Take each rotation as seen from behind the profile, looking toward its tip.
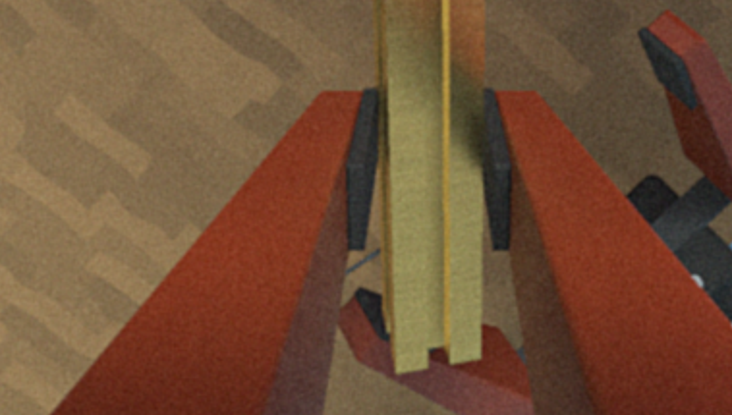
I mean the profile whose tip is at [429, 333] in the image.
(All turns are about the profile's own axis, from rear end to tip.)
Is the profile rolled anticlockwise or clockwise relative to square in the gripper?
Anticlockwise
